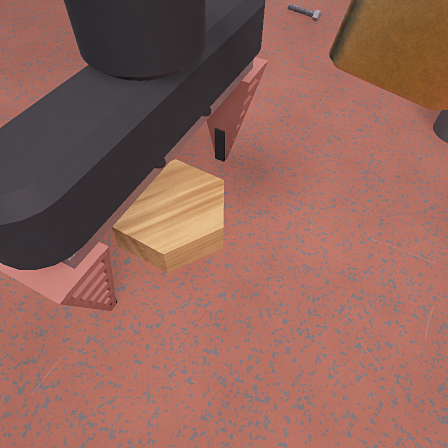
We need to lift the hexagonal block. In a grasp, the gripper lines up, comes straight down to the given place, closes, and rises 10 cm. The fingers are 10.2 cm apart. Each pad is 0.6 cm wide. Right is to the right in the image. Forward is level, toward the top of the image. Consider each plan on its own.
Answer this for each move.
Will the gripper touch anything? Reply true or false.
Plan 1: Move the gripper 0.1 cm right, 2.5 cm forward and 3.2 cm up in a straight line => false
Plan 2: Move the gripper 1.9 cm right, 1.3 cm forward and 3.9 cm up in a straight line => false
